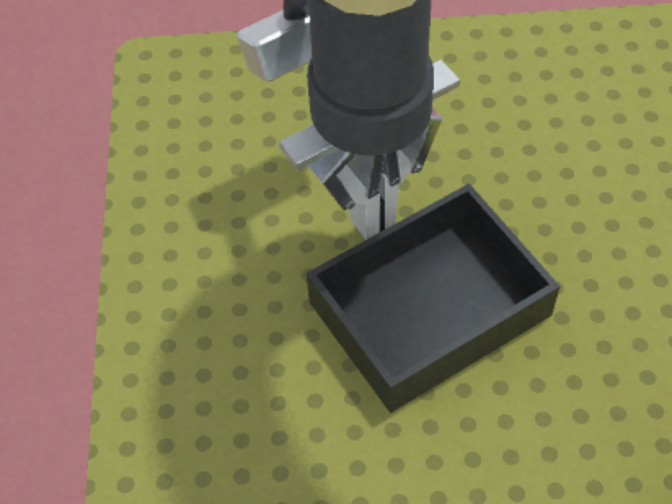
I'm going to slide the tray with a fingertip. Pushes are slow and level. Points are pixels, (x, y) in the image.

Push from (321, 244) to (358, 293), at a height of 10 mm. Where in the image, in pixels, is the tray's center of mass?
(430, 298)

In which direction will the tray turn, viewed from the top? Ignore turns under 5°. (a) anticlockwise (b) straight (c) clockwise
a
